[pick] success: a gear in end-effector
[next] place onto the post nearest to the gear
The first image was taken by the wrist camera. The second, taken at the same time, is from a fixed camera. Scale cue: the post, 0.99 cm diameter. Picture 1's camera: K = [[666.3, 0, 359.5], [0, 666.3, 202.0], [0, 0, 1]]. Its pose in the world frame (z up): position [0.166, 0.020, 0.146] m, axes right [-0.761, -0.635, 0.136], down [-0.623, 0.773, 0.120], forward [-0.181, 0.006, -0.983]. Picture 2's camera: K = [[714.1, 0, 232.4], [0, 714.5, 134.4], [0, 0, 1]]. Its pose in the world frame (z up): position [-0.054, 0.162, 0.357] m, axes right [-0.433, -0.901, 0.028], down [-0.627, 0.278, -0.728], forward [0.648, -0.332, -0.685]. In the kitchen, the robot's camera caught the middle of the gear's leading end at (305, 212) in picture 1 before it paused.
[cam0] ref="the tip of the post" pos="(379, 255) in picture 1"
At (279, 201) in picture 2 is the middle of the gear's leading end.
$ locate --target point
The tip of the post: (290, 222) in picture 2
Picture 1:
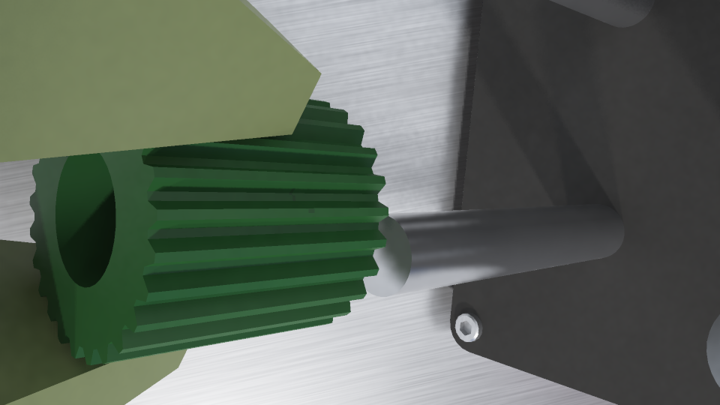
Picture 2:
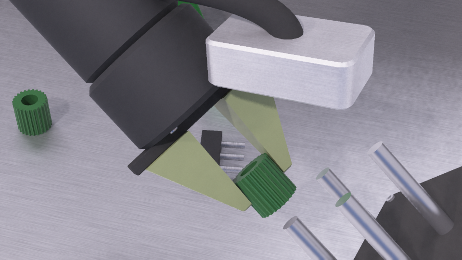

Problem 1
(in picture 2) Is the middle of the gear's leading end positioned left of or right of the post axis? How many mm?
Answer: Right, 3.2 mm
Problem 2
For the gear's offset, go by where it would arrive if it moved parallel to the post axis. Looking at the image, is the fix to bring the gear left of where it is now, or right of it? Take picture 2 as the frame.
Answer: The fix is to bring it left.
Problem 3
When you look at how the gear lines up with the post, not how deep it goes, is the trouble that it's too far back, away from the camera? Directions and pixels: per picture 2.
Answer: Yes
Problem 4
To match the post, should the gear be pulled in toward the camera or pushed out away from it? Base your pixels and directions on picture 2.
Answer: Pulled in
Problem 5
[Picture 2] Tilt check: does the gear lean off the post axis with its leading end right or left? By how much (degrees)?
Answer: Left, 1°
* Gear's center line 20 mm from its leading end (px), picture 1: (129, 215)
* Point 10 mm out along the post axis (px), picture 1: (317, 262)
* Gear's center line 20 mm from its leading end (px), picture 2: (253, 174)
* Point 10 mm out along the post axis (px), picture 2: (277, 209)
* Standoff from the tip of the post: 11.0 mm
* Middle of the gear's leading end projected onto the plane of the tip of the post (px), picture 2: (292, 216)
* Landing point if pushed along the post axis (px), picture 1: (374, 210)
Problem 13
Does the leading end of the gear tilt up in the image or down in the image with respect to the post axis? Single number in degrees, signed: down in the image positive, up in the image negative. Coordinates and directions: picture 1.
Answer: +1
